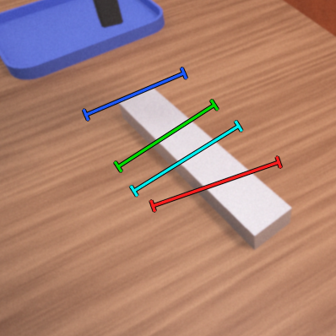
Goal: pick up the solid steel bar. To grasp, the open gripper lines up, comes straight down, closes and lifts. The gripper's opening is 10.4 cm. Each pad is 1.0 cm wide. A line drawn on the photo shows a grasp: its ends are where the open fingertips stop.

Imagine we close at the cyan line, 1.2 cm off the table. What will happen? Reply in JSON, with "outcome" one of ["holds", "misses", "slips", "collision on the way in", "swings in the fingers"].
{"outcome": "holds"}
